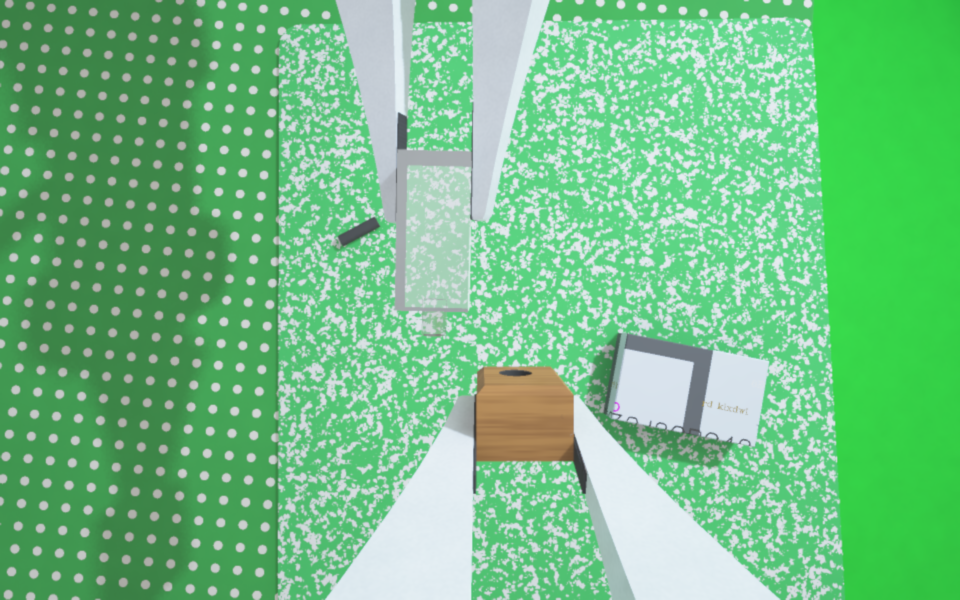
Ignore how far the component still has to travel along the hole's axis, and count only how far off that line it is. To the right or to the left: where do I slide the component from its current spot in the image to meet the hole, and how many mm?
To the right, 21.7 mm
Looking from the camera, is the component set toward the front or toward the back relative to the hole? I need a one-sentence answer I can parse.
It is set toward the back.
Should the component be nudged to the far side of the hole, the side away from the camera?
No
